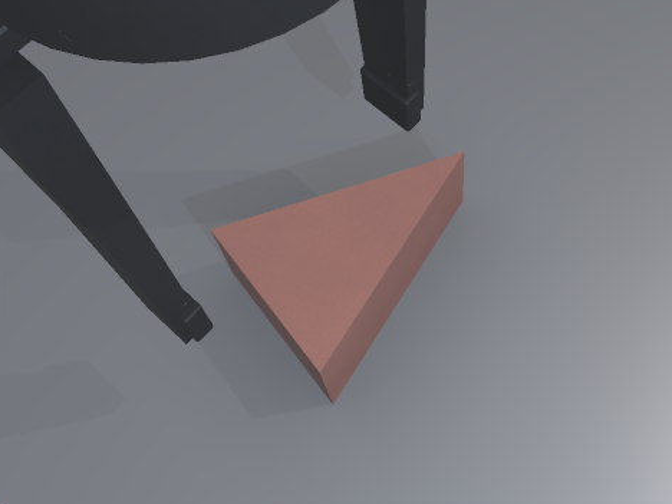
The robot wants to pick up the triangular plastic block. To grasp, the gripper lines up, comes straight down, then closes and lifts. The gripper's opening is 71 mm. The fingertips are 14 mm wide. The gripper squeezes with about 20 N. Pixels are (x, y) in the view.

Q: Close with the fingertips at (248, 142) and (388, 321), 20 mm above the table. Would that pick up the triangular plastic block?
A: Yes
